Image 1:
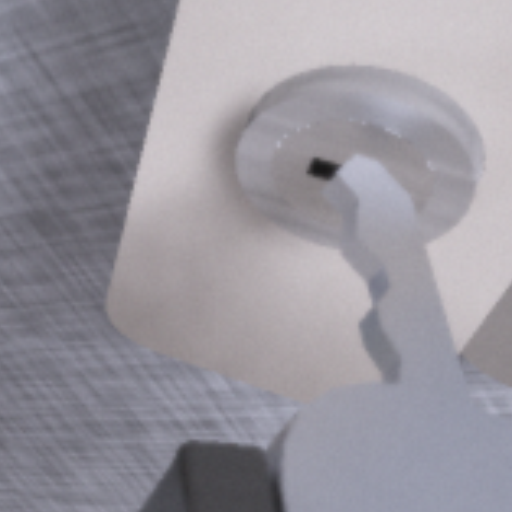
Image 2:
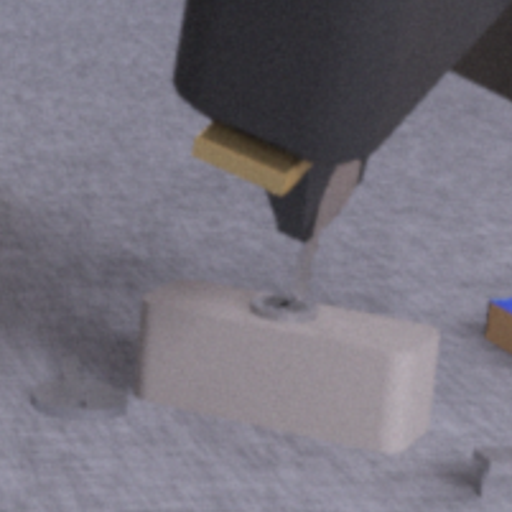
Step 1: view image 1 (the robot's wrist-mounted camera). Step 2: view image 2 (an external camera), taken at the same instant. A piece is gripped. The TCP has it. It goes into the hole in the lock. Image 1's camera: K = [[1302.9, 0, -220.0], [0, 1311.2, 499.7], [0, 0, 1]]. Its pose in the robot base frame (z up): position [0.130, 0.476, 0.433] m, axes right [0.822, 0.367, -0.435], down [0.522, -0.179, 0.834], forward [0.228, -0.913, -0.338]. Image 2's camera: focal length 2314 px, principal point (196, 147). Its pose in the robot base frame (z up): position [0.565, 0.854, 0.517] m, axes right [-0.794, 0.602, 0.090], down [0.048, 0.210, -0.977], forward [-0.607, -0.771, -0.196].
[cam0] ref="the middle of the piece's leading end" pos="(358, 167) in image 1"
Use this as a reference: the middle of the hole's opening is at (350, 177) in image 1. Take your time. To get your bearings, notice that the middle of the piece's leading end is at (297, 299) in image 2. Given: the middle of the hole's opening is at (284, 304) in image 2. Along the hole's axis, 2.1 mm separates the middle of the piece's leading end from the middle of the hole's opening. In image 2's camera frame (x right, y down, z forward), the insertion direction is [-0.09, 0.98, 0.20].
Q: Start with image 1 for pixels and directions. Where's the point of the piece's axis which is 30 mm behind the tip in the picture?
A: (442, 484)

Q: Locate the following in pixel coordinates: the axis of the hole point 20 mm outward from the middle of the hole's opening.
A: (271, 384)

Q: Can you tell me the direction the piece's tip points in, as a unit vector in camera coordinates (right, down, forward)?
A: [0.09, -0.80, 0.60]

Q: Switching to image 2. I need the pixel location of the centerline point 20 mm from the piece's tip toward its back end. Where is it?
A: (311, 240)

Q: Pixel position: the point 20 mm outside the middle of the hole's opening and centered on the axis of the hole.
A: (292, 231)

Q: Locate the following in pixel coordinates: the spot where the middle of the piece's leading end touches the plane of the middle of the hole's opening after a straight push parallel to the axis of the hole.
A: (297, 306)

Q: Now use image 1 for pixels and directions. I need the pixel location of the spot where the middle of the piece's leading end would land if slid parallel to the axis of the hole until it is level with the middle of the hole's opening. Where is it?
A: (366, 147)

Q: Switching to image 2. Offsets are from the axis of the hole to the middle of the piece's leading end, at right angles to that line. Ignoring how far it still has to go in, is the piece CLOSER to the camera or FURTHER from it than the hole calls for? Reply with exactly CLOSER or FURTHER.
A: CLOSER

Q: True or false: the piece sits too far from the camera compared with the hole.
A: False

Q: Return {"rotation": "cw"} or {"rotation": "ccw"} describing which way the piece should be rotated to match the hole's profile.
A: {"rotation": "ccw"}

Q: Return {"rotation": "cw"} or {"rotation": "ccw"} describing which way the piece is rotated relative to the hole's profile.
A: {"rotation": "cw"}

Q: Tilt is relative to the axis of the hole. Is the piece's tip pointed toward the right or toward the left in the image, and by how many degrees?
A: Toward the left, 5°

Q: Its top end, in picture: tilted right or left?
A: right

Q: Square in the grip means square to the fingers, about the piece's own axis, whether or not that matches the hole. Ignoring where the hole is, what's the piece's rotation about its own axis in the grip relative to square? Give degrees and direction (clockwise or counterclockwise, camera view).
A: 15° clockwise

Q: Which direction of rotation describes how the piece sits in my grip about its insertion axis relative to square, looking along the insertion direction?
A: Clockwise

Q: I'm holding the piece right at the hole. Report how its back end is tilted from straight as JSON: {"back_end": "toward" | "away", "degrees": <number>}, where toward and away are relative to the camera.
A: {"back_end": "toward", "degrees": 24}

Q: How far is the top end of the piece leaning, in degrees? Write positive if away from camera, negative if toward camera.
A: -24°

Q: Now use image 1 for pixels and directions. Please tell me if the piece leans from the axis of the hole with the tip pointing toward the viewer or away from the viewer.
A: Away
